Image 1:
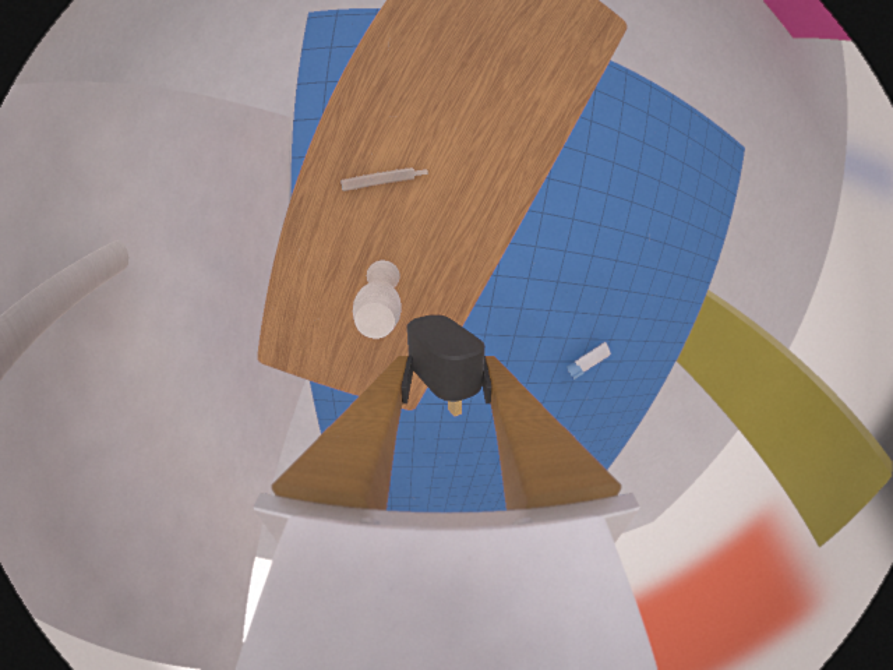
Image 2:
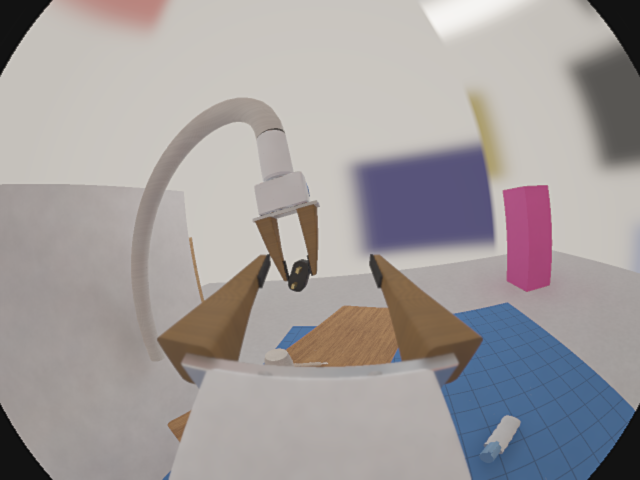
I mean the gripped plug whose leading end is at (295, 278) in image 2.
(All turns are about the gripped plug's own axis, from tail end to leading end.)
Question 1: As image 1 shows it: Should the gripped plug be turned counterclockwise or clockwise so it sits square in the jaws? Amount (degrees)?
clockwise, 31°
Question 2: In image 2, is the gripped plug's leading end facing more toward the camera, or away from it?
toward
